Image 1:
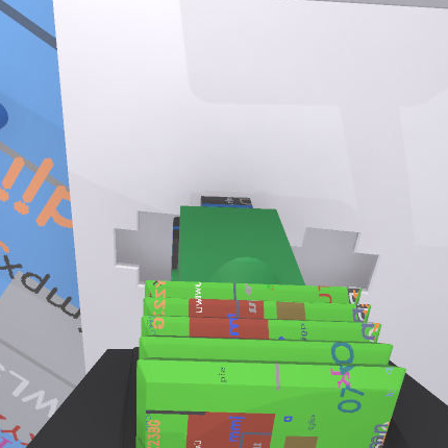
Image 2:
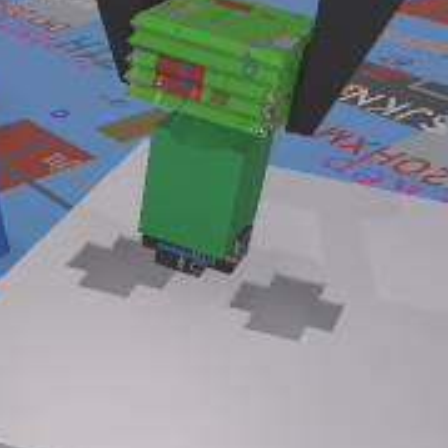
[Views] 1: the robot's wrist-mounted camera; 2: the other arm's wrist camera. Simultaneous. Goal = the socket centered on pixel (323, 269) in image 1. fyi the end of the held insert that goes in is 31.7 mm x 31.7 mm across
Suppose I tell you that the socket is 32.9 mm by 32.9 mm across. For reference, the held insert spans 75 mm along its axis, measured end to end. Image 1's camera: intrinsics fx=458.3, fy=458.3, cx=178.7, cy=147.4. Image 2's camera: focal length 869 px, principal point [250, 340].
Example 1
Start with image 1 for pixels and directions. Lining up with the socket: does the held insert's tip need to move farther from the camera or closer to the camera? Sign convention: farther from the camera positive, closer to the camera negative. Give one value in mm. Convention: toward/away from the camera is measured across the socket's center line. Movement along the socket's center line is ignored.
19
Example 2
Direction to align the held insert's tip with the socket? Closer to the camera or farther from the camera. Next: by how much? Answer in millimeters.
farther, 19 mm
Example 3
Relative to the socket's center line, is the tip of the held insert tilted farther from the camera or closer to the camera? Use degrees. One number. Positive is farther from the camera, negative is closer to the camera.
4.5
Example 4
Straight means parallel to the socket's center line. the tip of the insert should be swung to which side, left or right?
right
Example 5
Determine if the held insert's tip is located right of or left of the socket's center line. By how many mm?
left, 32 mm
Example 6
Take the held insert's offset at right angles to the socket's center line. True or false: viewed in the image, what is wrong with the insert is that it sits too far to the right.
False
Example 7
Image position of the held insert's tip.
[221, 237]
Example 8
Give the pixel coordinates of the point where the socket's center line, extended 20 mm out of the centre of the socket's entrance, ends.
[334, 317]
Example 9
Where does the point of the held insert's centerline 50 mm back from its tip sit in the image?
[240, 363]
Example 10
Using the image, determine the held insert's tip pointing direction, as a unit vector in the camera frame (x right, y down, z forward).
[0.00, -0.38, 0.92]
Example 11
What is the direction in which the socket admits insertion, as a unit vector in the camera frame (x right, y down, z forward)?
[0.11, -0.47, 0.88]
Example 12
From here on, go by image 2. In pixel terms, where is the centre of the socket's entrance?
[286, 303]
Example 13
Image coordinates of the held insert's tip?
[194, 251]
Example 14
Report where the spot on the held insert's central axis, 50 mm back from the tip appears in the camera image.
[221, 104]
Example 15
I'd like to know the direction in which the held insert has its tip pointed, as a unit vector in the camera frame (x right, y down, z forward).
[-0.19, 0.81, 0.55]
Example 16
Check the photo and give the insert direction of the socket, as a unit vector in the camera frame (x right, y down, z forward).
[-0.07, 0.78, 0.62]
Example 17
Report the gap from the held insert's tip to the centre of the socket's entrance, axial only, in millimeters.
3 mm
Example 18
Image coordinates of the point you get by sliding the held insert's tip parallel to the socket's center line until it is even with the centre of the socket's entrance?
[194, 258]
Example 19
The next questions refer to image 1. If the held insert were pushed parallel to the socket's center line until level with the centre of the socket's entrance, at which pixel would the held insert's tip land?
[221, 231]
